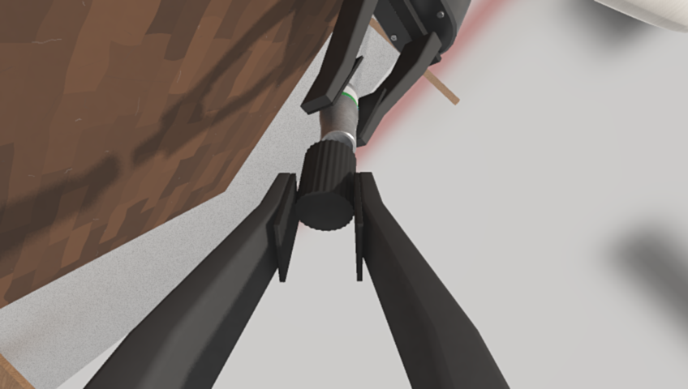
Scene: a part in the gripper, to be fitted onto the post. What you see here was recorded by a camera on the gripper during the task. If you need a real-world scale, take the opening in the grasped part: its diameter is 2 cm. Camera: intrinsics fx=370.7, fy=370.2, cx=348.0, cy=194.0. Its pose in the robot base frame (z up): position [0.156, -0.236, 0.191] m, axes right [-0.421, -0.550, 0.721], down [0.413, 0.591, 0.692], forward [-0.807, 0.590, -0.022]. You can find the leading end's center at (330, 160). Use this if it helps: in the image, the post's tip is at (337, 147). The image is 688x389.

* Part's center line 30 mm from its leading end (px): (324, 209)
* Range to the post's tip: 18.6 cm
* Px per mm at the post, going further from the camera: 1.7
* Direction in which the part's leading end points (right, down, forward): [0.04, -0.71, 0.70]
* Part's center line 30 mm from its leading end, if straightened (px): (328, 203)
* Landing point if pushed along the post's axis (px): (331, 140)
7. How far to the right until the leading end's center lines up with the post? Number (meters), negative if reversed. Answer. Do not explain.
0.003
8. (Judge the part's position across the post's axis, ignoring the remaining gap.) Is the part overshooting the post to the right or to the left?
left
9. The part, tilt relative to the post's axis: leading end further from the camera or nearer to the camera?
Nearer
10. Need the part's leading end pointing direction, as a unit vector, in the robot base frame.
[-0.88, -0.03, -0.47]
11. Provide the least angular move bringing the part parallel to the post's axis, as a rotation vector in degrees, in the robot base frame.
[3, 1, -6]
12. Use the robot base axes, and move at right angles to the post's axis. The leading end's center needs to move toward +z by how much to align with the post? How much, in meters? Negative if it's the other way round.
0.004
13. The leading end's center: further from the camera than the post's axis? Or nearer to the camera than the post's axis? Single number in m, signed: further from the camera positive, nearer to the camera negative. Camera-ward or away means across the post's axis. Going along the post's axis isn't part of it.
-0.004
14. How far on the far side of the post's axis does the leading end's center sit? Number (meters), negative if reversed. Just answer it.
-0.004
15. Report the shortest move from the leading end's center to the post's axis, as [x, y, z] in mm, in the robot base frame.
[-2.0, 1.5, 4.1]
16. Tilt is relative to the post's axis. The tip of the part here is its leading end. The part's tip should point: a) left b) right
a
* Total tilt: 7°
